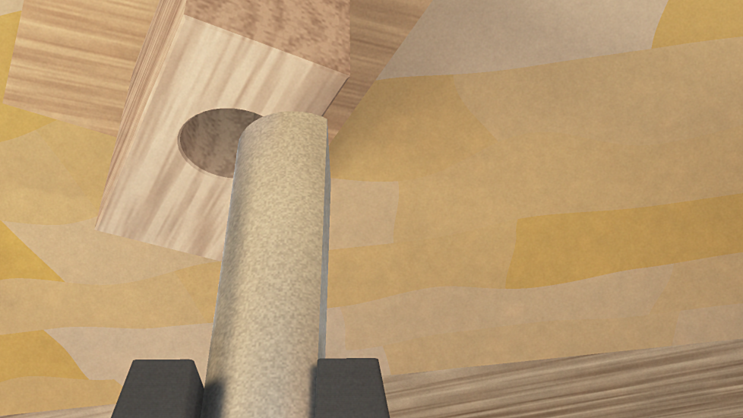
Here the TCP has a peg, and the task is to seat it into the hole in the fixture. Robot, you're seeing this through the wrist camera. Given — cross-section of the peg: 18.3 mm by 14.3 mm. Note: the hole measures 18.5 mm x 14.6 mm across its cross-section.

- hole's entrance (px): (233, 147)
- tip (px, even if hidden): (296, 149)
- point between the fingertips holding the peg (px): (264, 396)
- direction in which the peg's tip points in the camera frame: [-0.01, -0.77, 0.63]
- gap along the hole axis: 8.9 mm
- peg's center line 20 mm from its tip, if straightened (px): (291, 255)
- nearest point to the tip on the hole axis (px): (229, 186)
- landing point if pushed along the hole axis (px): (298, 109)
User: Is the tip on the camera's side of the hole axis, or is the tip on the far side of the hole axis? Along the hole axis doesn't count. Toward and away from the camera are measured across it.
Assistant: camera's side
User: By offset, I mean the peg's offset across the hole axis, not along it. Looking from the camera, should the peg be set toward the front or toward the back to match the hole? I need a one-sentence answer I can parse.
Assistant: It should be set toward the back.
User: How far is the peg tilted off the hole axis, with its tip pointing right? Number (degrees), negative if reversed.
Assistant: 1
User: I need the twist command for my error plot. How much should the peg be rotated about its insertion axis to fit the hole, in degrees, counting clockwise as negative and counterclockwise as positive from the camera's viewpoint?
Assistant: -28°
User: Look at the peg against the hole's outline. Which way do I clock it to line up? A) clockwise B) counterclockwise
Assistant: A
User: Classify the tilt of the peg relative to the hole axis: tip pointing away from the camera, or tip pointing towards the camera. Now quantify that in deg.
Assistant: 2° away
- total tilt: 2°
